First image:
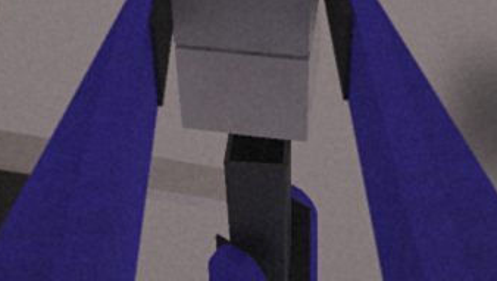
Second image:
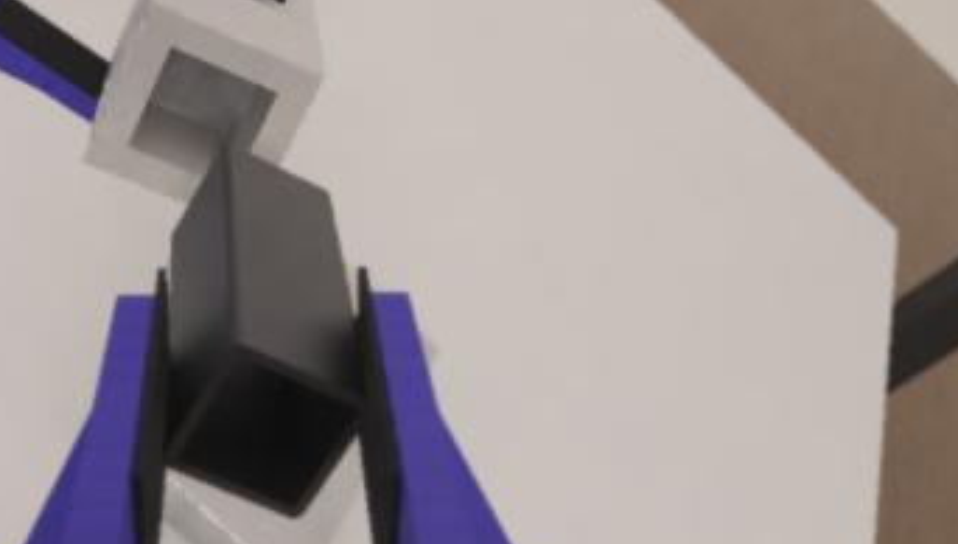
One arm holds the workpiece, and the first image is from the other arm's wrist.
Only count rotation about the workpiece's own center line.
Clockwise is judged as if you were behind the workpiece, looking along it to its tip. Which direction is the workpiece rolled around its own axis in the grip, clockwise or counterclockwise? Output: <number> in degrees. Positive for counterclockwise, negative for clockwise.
-29

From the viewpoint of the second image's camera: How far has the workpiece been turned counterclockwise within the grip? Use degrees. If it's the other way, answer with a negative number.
-29
